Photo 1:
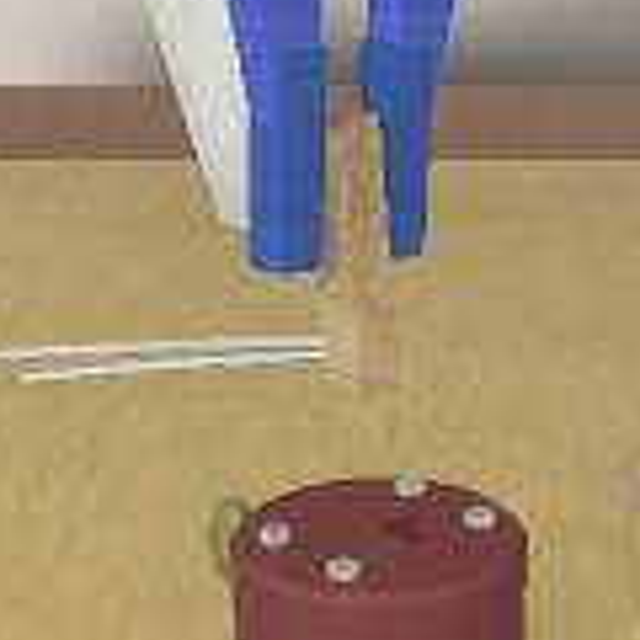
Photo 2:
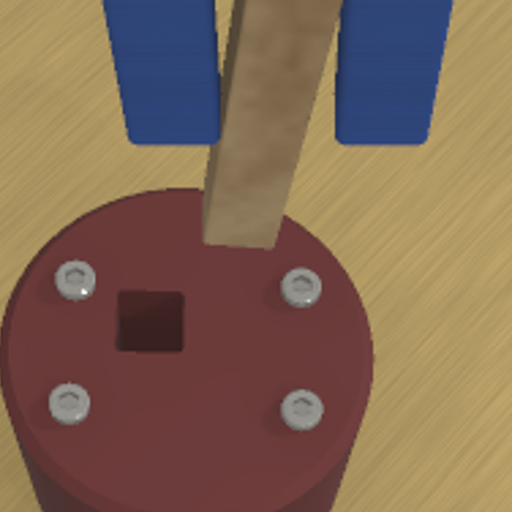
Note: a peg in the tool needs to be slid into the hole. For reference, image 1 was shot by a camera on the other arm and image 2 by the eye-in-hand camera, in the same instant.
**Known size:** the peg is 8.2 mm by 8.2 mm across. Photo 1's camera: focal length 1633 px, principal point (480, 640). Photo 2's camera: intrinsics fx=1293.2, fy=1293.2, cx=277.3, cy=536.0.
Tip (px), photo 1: (363, 389)
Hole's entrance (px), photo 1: (415, 528)
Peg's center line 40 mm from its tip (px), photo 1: (341, 131)
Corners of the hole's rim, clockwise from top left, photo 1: (377, 527), (417, 513), (453, 529), (413, 544)
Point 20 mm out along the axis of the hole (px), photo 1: (414, 416)
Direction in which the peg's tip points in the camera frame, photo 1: [0.04, 0.85, 0.52]
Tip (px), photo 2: (238, 214)
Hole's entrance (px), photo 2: (150, 321)
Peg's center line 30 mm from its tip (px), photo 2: (276, 42)
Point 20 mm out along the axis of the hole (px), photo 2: (145, 244)
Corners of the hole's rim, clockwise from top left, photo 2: (117, 289), (184, 291), (183, 353), (114, 351)
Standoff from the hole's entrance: 27.3 mm
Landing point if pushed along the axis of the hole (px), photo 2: (230, 323)
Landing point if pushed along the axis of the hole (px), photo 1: (367, 546)
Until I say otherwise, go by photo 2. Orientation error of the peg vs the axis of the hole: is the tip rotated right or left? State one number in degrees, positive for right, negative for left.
-4
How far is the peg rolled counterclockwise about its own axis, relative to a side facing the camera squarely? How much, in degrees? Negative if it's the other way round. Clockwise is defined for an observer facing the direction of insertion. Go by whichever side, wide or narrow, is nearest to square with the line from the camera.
10
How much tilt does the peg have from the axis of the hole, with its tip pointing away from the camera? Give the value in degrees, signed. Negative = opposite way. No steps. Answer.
0
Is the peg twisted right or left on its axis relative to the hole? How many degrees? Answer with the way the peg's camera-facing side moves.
0 deg
